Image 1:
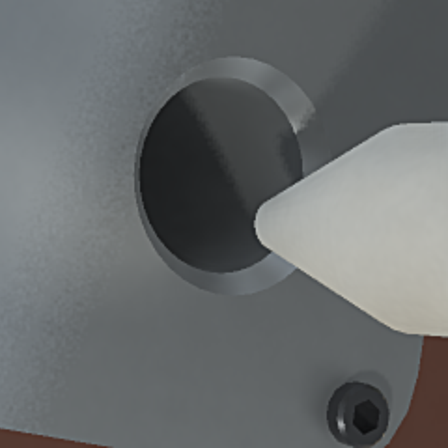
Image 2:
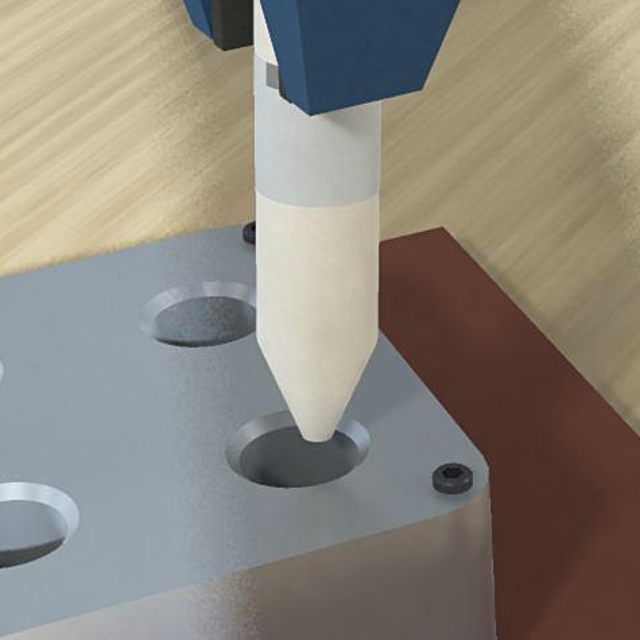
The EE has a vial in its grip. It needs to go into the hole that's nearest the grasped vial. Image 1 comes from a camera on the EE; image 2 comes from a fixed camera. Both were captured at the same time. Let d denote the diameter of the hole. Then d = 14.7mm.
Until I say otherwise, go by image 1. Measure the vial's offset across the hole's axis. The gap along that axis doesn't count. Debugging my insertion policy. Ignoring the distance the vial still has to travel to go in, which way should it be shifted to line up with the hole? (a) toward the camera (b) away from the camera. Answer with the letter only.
a
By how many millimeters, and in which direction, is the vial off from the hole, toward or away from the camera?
1.2 mm away from the camera
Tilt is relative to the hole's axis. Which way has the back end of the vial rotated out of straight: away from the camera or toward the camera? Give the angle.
Away from the camera, 6.6°
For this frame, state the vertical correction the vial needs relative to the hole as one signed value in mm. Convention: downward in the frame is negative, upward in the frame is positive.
+3.3 mm
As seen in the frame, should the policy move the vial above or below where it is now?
Above
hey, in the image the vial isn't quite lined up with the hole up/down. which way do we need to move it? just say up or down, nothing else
up
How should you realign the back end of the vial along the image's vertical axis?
Tilt it down
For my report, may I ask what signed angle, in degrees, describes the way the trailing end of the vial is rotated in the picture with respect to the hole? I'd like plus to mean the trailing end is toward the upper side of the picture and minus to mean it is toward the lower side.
+3.7°
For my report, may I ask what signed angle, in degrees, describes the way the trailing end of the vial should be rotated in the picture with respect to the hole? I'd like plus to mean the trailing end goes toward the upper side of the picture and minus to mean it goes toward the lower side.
-3.7°
